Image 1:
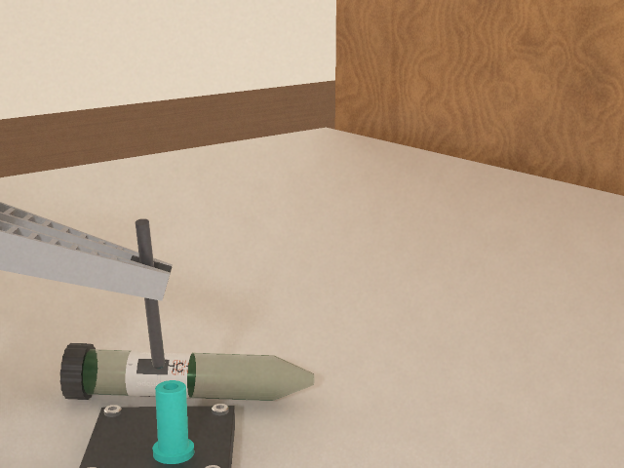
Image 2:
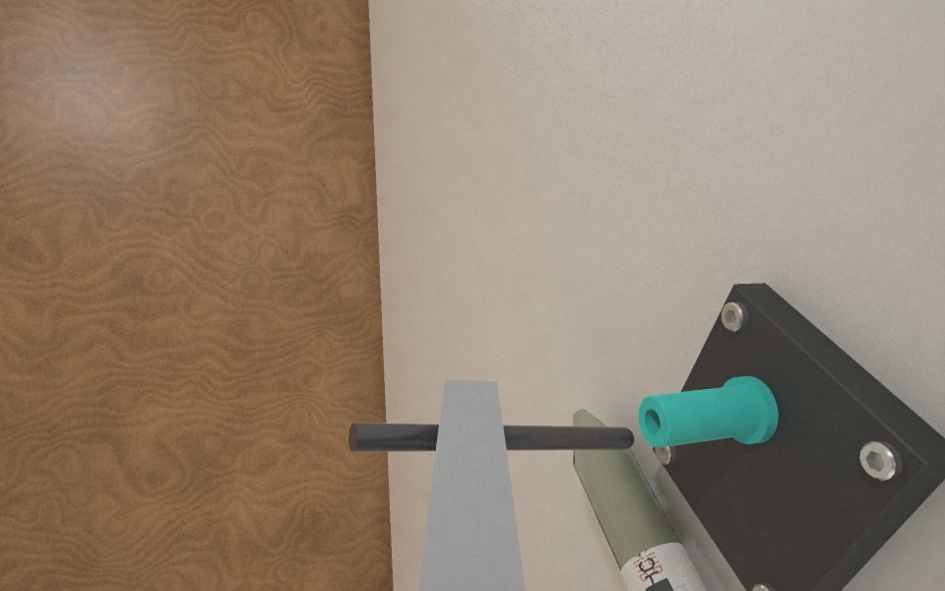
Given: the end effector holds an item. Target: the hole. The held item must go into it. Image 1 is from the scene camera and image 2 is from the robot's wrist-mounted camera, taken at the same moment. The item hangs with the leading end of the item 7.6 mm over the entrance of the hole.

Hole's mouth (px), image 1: (170, 386)
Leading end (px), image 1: (159, 367)
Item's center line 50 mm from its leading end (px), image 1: (144, 246)
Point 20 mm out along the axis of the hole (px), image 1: (168, 335)
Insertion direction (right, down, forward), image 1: [0.00, 0.96, 0.30]
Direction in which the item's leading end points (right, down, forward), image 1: [0.02, 0.88, 0.48]
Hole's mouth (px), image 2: (652, 421)
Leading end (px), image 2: (631, 438)
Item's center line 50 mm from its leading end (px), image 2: (405, 437)
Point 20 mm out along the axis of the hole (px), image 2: (569, 431)
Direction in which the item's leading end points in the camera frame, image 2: [0.88, 0.11, 0.46]
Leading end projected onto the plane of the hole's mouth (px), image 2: (661, 434)
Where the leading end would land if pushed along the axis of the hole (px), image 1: (160, 386)
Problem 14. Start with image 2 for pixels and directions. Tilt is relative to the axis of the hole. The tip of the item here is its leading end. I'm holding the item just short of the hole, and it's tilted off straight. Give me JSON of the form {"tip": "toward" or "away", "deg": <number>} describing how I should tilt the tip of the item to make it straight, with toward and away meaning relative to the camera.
{"tip": "toward", "deg": 10}
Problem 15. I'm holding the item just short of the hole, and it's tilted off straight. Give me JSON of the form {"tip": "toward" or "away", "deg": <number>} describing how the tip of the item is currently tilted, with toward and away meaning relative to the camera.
{"tip": "away", "deg": 10}
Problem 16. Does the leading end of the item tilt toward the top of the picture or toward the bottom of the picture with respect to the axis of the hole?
Down
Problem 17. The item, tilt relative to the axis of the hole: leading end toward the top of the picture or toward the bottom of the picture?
Down
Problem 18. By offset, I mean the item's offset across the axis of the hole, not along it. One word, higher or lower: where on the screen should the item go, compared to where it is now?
higher
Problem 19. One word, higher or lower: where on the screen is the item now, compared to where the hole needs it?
lower
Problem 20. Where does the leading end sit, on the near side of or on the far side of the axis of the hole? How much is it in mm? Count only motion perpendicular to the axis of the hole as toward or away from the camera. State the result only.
Near side, 2.5 mm
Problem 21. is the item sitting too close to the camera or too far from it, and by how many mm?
too close to the camera, 2.5 mm
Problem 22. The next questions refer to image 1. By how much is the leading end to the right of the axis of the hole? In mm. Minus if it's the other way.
-3.8
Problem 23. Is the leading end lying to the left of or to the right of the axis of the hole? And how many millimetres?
Left, 3.8 mm
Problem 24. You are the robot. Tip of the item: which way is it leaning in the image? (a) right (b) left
a
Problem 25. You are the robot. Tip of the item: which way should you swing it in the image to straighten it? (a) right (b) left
b
